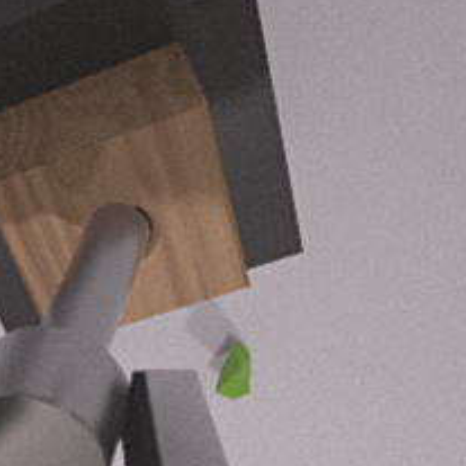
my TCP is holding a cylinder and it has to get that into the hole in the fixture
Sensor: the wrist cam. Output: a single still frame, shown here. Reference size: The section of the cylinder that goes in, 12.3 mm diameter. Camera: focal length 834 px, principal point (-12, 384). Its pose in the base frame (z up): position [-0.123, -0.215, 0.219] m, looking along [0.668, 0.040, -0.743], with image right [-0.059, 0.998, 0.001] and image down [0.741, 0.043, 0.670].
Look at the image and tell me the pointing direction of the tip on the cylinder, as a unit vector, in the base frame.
[-0.04, 0.32, -0.95]

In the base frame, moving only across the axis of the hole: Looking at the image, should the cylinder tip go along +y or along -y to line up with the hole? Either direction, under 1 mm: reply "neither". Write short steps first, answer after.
Move right ≈ 0.3 mm, along [-0.34, 0.94, 0.00]
Move to the far side ≈ 5.2 mm, along [0.94, 0.34, 0.00]
y: 0.3 × 0.94 + 5.2 × 0.34 = 2.1 mm
Answer: +y

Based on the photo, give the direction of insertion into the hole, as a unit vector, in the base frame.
[0.00, 0.00, -1.00]

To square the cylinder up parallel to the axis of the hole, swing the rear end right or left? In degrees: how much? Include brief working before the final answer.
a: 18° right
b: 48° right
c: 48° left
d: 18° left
Tip at (118, 230)
50 mm back along its center line: (50, 399)
If it were straight, that would be at (156, 405)
The difference has a component of 101.9 px left
At about 6.56 px/mm, that's 101.9 / 6.56 = 15.5 mm
Its rear end leans asin(15.5 / 50) = 18° that way, so its tip points right
Answer: a

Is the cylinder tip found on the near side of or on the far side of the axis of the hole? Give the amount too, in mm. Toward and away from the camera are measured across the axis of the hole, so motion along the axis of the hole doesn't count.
5.2 mm to the near side

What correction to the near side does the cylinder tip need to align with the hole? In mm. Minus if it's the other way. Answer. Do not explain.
-5.2

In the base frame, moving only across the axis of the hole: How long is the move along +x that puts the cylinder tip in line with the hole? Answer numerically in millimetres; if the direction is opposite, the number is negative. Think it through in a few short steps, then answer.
Move right ≈ 0.3 mm, along [-0.34, 0.94, 0.00]
Move to the far side ≈ 5.2 mm, along [0.94, 0.34, 0.00]
x: 0.3 × -0.34 + 5.2 × 0.94 = 4.8 mm
Answer: 4.8
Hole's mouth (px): (120, 235)
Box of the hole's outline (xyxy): [87, 205, 154, 262]
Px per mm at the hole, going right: 4.9
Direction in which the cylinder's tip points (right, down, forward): [0.32, -0.65, 0.69]
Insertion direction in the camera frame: [0.00, -0.67, 0.74]
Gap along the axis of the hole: 6.3 mm
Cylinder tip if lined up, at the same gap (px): (124, 251)
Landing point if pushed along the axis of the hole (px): (114, 214)
